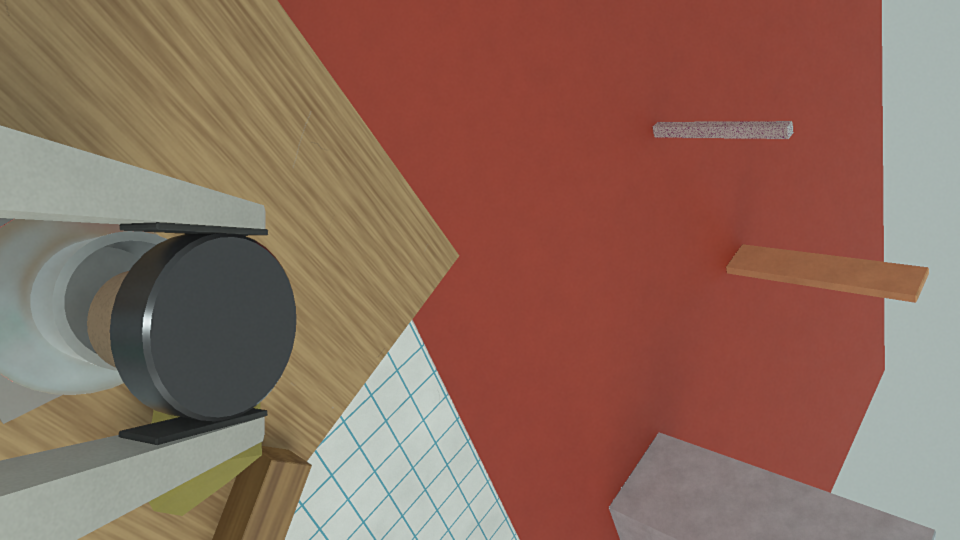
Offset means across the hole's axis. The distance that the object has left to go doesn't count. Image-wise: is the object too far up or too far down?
Too far down
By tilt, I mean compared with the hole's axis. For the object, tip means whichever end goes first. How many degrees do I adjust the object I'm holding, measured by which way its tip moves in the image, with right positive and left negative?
20°
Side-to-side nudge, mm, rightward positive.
0.9 mm
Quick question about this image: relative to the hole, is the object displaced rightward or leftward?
It's displaced leftward.
